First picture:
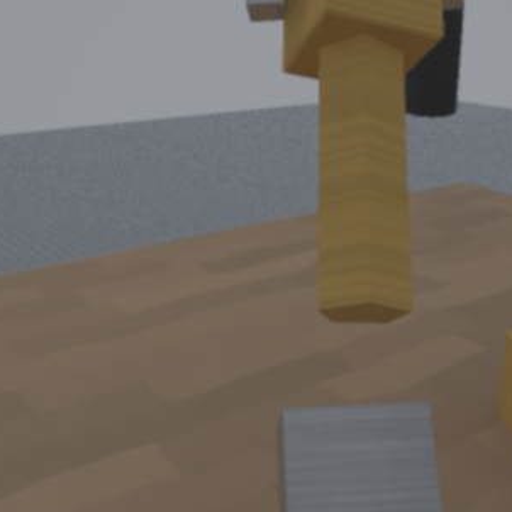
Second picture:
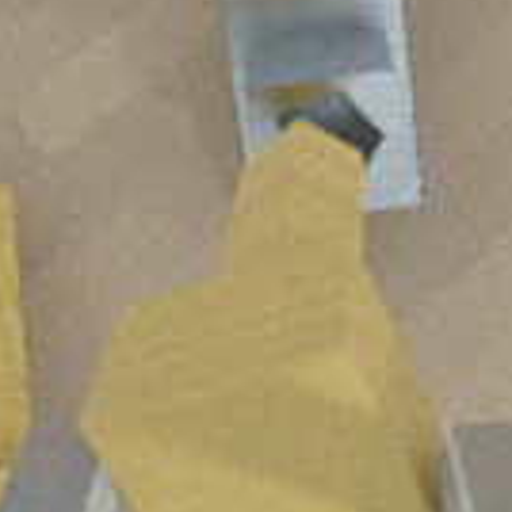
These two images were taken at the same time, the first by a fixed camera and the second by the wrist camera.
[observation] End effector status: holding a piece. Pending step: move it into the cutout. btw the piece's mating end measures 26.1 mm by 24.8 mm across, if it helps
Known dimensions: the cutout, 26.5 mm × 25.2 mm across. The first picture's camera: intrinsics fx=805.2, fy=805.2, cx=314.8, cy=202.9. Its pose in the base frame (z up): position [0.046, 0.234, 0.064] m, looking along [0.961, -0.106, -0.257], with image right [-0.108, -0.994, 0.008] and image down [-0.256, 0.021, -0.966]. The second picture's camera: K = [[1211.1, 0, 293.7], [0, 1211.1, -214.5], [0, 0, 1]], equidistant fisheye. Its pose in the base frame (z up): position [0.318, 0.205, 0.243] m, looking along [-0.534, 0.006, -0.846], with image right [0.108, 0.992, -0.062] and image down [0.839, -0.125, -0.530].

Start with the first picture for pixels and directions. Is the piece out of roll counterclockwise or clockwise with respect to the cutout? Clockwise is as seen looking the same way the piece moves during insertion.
counterclockwise
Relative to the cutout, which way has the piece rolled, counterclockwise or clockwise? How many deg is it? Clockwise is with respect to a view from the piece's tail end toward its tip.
counterclockwise, 16°
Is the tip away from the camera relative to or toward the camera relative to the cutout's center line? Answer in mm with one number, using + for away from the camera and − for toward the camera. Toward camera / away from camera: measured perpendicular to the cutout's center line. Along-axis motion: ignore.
-3.9
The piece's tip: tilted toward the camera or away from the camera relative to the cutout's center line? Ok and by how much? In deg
away, 1°
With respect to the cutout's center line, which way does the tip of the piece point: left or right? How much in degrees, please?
left, 4°
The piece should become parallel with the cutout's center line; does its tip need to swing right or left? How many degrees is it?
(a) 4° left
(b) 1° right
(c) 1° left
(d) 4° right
d
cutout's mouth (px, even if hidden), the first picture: (347, 415)
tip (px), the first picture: (363, 314)
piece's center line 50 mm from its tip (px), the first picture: (361, 150)
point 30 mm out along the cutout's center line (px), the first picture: (339, 307)
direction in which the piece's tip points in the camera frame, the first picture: [-0.01, 0.93, -0.36]
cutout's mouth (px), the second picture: (328, 146)
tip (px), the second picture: (305, 174)
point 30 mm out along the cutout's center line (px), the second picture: (334, 197)
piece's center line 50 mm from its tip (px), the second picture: (293, 275)
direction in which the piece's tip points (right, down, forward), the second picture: [0.05, -0.07, 1.00]
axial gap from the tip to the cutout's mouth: 26.7 mm
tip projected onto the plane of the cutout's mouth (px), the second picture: (302, 131)
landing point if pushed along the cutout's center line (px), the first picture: (371, 412)
